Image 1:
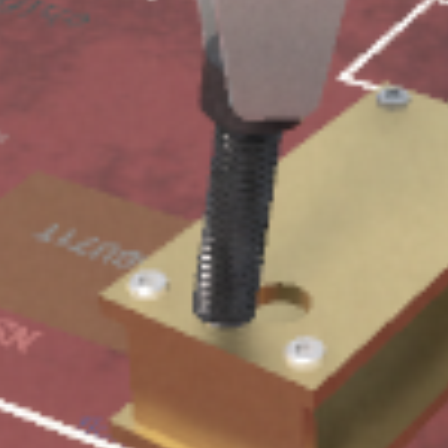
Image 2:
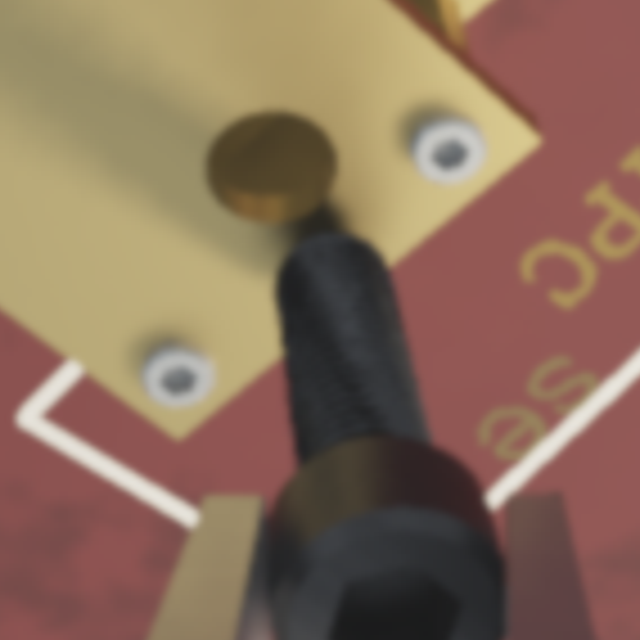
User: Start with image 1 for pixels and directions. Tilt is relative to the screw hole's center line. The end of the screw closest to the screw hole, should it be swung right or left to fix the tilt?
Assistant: It should be swung right.
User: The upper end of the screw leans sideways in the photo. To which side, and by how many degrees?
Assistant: Right, 8°
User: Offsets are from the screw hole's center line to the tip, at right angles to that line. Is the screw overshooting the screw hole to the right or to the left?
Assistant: left
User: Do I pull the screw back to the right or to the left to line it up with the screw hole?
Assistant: right
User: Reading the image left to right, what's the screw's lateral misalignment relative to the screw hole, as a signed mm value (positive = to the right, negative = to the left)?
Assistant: -8.4 mm
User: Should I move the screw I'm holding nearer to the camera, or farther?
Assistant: I should move it farther.
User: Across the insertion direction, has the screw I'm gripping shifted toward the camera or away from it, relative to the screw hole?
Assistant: It has shifted toward the camera.
